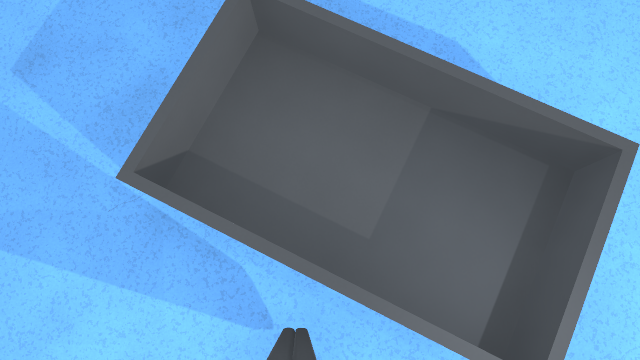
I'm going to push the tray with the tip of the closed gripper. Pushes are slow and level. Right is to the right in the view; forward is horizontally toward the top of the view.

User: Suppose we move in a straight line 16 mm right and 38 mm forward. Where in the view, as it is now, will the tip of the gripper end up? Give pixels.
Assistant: (345, 223)

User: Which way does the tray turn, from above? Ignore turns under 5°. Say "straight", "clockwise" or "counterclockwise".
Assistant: straight
